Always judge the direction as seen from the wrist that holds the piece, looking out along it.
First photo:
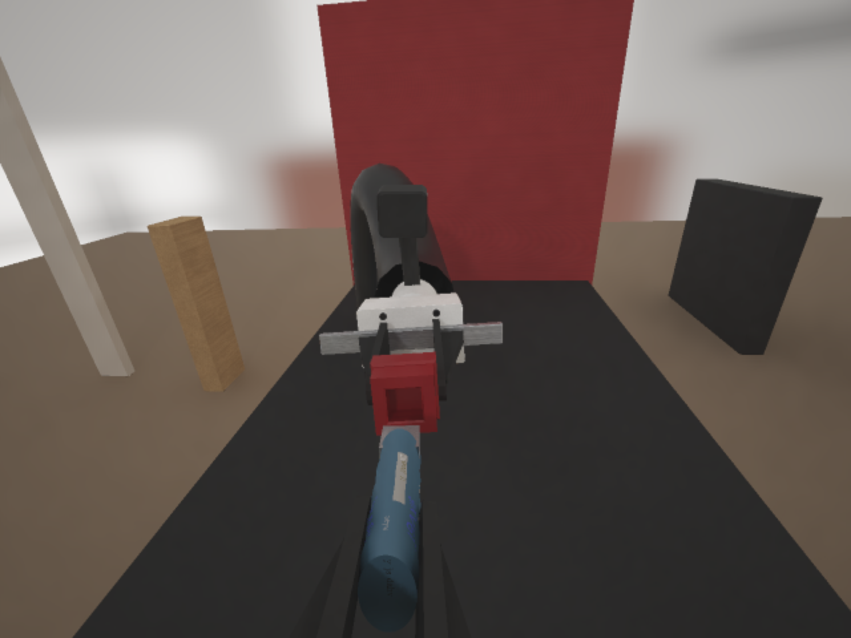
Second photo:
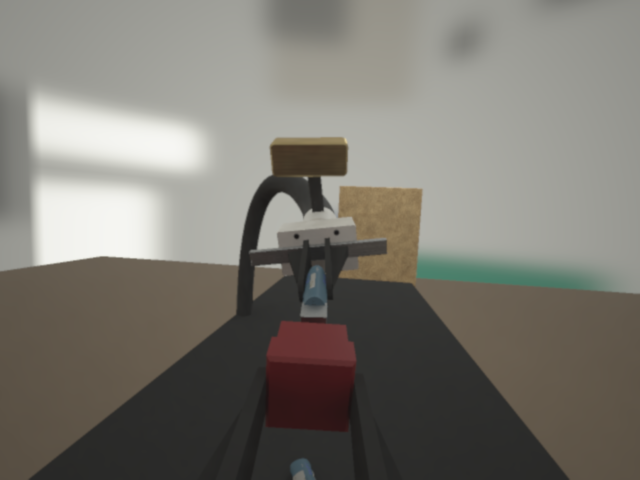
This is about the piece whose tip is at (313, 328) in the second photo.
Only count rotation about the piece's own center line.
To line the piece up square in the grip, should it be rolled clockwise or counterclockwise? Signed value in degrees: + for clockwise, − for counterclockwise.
7

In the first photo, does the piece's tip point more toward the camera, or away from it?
Away
